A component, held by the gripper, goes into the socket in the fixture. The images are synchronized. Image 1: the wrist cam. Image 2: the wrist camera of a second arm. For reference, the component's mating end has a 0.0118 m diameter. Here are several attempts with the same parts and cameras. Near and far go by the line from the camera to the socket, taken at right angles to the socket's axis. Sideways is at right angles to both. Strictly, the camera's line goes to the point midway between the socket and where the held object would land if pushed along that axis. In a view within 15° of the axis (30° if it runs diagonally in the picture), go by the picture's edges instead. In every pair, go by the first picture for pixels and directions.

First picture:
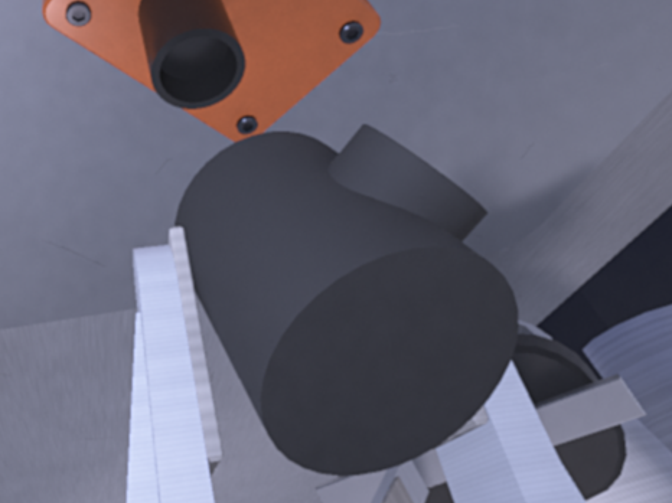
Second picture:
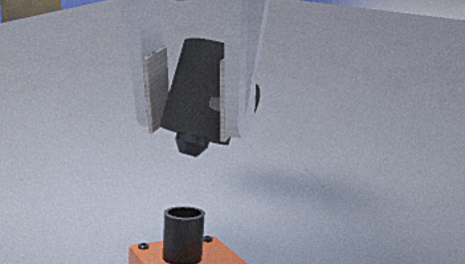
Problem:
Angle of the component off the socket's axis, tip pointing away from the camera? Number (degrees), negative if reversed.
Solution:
18
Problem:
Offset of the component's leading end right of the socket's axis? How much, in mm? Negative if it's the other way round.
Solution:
1.2

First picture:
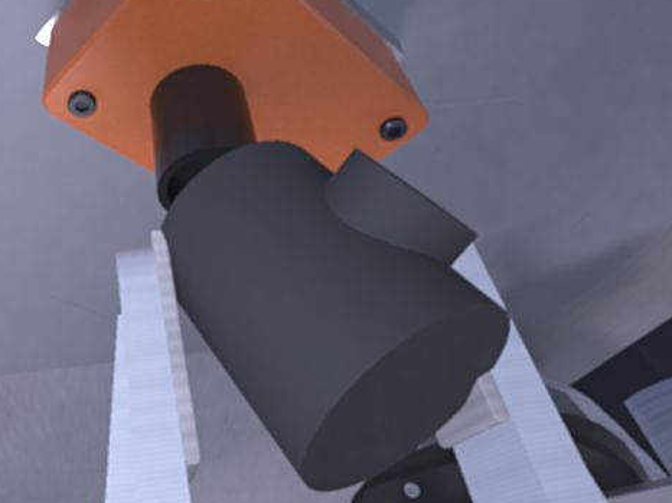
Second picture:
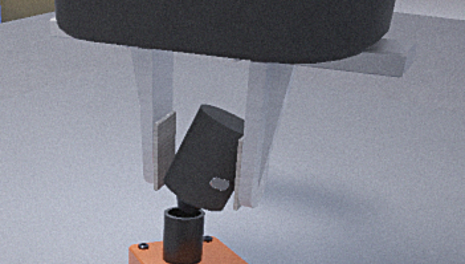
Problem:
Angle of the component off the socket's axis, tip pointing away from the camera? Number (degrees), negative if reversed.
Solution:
4
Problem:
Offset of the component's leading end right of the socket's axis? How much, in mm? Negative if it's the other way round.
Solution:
0.2

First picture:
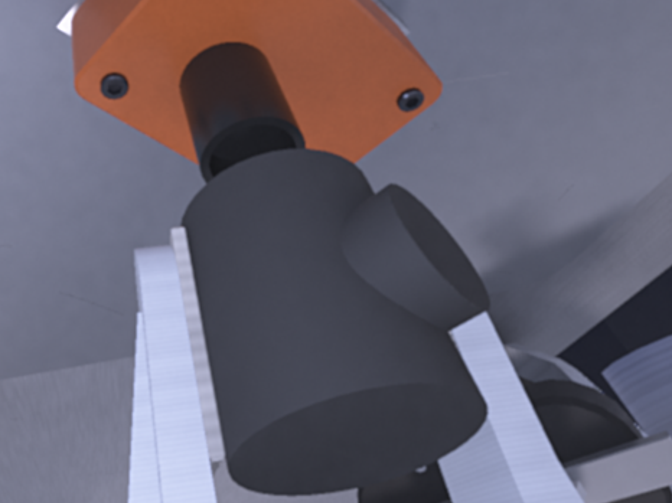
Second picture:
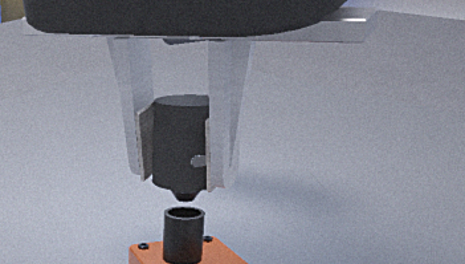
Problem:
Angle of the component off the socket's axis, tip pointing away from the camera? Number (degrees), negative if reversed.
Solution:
0
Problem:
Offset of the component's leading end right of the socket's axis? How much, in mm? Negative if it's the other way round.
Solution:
0.0

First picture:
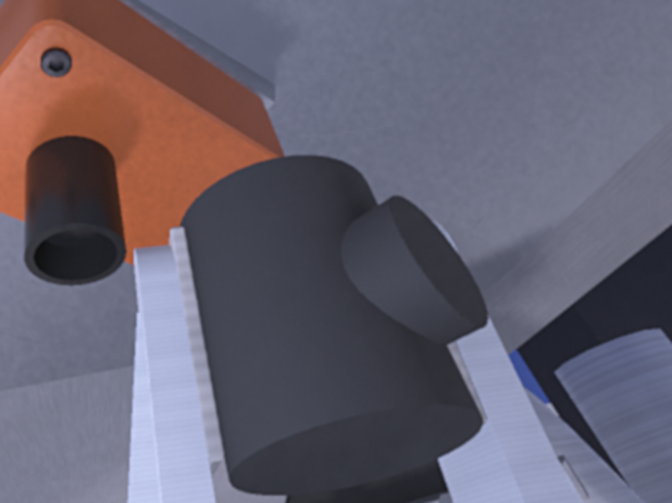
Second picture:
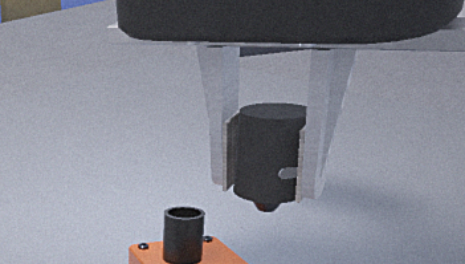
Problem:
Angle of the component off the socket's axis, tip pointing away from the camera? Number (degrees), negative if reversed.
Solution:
-3
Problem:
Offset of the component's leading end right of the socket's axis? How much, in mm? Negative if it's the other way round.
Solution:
27.4

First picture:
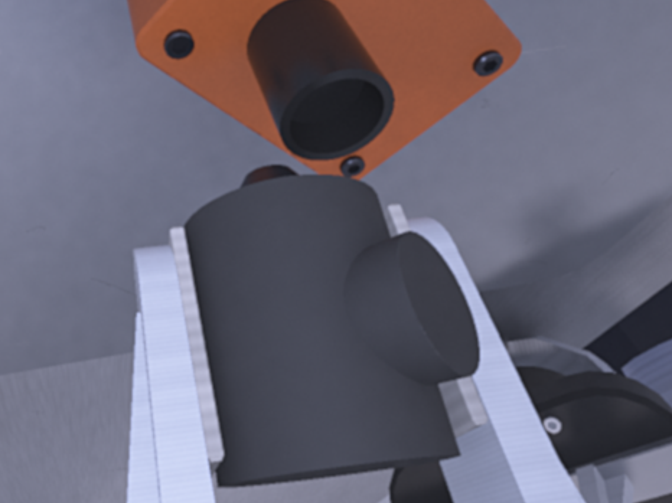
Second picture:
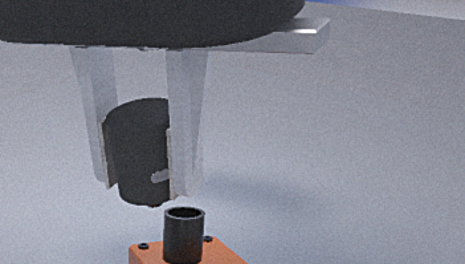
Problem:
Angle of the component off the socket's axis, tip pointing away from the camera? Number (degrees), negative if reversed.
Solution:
-14
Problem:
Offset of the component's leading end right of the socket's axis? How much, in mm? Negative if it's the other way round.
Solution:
-11.0

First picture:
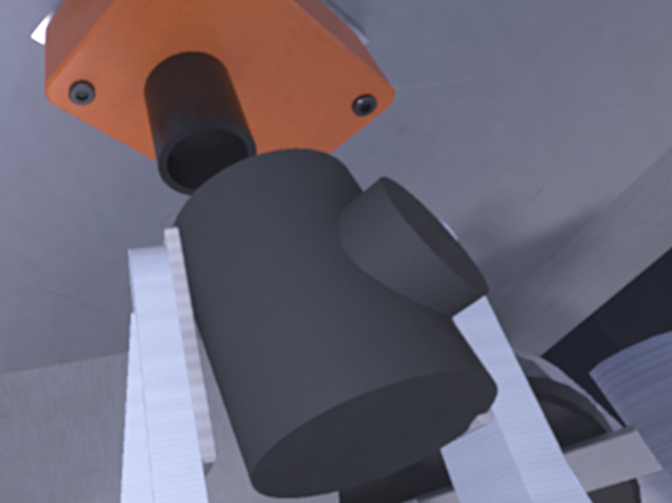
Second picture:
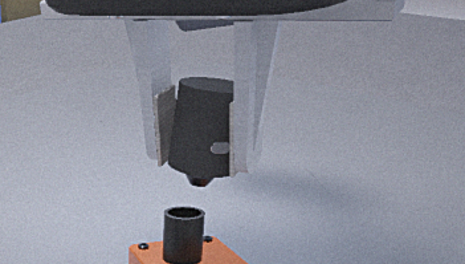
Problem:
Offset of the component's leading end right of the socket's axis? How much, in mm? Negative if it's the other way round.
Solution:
4.0
